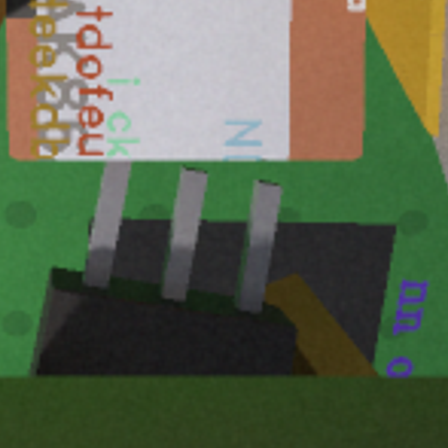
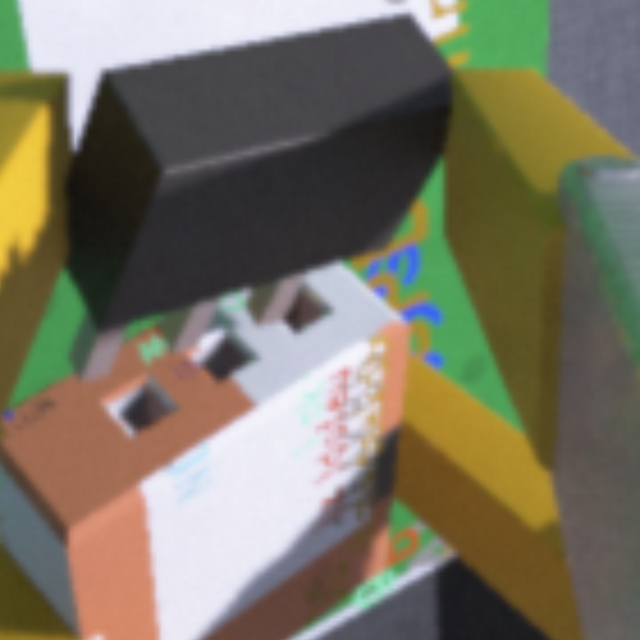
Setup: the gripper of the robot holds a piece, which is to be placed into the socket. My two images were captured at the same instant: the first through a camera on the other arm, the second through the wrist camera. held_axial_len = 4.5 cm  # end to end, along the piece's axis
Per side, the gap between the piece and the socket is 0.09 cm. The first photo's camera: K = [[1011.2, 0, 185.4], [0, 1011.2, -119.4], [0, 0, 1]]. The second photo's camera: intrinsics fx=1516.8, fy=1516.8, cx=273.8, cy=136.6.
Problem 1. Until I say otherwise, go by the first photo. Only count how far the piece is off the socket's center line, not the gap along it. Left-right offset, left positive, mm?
-5 mm

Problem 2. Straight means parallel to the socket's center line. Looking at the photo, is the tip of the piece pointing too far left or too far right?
It's pointing too far right.

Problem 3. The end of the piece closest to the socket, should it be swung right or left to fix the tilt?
It should be swung left.

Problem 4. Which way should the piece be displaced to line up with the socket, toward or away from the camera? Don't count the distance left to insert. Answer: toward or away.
toward

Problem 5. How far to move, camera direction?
1 mm toward the camera.

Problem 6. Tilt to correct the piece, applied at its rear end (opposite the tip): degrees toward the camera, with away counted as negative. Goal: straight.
-14°
